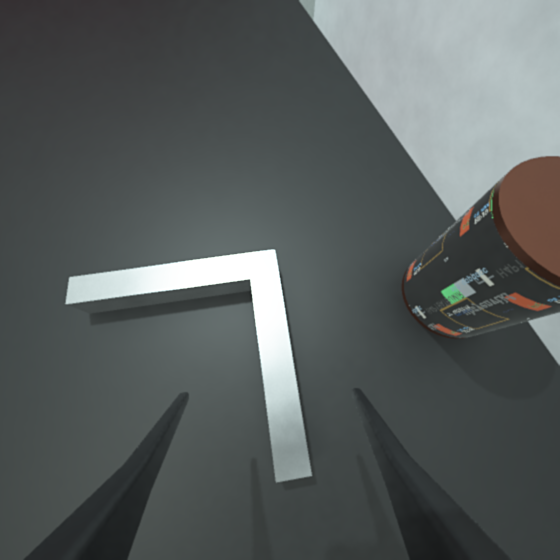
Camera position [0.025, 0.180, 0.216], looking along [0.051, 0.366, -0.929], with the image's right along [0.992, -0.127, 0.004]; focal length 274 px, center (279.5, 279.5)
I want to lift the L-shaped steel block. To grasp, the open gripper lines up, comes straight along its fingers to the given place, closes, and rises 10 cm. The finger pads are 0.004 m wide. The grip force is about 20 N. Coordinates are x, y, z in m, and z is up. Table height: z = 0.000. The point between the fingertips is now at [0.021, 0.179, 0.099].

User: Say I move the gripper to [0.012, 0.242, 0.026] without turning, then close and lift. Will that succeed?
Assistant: No.

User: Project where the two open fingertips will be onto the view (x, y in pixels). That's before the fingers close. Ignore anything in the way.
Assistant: [205, 301] and [293, 299]

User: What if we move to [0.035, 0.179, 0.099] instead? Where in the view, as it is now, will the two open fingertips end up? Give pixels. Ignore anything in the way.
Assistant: [223, 391] and [385, 387]

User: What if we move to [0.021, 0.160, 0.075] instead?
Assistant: [205, 438] and [347, 434]

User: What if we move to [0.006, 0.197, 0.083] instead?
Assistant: [165, 356] and [301, 353]

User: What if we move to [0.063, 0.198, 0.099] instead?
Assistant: [287, 332] and [436, 329]

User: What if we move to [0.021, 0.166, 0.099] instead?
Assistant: [189, 430] and [358, 425]

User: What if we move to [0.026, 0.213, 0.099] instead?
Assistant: [198, 309] and [343, 305]

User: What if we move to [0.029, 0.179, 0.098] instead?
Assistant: [209, 393] and [370, 389]

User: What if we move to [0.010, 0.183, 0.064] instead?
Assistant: [186, 387] and [310, 384]
